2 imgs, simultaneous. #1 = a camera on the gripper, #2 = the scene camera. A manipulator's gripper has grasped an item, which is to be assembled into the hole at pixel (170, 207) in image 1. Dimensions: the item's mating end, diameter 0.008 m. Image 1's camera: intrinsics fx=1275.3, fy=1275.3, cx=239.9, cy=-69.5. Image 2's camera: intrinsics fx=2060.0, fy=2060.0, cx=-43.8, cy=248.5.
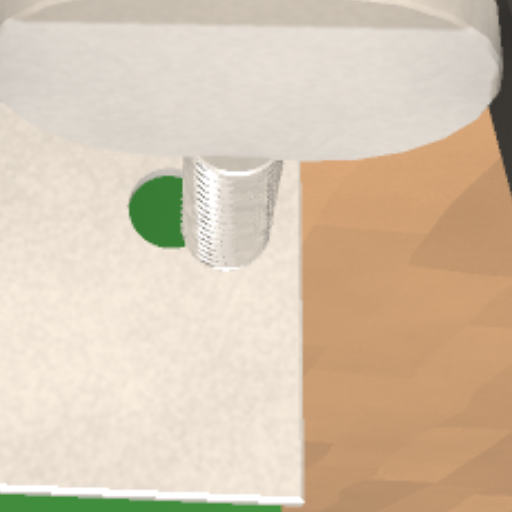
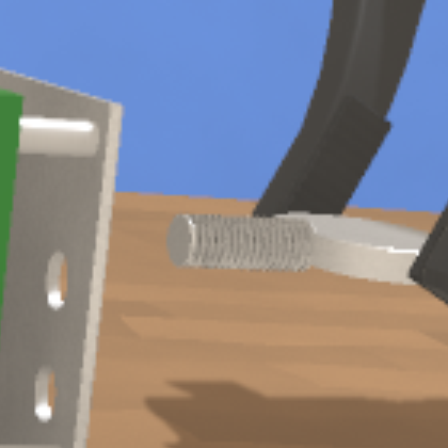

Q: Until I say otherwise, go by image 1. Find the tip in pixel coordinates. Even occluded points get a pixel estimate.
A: (226, 229)

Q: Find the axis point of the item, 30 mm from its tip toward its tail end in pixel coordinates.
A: (241, 69)

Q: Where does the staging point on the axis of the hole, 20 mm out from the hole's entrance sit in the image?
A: (190, 122)

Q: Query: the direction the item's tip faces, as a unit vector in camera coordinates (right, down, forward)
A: [-0.04, 0.56, 0.83]

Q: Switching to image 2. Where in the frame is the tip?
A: (178, 240)

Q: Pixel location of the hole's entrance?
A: (70, 280)

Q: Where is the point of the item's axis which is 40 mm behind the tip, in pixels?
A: (412, 249)

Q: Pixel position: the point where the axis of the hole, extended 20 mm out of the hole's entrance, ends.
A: (197, 286)

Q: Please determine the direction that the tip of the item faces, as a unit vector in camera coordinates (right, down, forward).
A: [-0.92, -0.03, -0.39]

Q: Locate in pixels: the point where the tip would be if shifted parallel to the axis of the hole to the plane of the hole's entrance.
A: (85, 235)

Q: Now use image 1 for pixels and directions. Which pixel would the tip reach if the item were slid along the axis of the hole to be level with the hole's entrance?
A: (208, 281)

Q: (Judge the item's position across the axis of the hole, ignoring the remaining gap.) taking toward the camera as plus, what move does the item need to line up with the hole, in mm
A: -6 mm

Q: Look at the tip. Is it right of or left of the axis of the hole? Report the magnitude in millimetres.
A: Right, 6 mm
